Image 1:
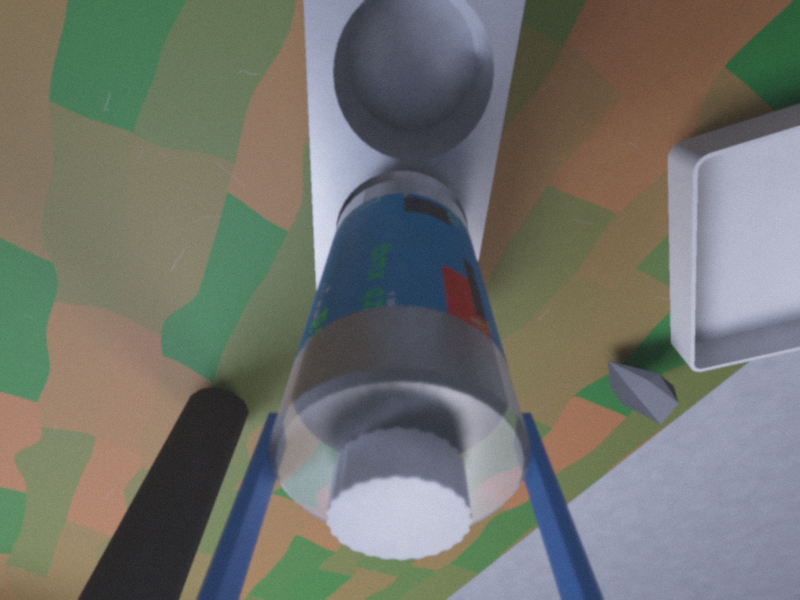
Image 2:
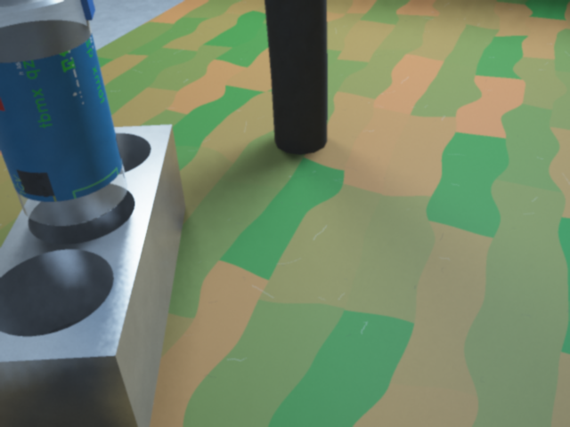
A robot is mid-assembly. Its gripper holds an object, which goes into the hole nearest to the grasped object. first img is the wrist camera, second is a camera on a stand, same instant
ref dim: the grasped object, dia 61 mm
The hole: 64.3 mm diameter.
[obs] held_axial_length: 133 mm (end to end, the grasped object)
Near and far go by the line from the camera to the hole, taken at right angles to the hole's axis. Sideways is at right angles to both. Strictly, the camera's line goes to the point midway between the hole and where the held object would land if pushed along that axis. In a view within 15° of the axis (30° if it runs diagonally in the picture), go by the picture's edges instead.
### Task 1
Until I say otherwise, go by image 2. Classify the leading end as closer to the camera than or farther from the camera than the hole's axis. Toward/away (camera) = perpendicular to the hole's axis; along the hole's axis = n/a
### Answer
closer
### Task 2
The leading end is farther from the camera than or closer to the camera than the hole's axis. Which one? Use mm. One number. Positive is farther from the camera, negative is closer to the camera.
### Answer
-2
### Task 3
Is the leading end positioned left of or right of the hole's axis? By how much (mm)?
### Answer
left, 1 mm
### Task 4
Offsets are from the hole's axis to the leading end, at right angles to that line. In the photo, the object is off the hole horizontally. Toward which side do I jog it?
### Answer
The right side
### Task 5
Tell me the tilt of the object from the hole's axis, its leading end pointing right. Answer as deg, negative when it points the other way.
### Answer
0
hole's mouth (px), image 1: (401, 236)
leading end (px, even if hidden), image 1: (402, 243)
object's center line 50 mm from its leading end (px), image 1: (401, 304)
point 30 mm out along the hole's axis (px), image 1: (401, 266)
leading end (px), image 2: (76, 197)
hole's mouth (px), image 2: (82, 211)
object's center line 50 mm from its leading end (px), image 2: (54, 122)
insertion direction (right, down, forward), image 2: [0.03, 0.80, 0.60]
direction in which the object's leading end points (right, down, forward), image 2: [0.03, 0.80, 0.60]
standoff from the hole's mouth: 12 mm
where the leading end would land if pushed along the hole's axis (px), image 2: (81, 213)
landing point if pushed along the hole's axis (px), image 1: (402, 232)
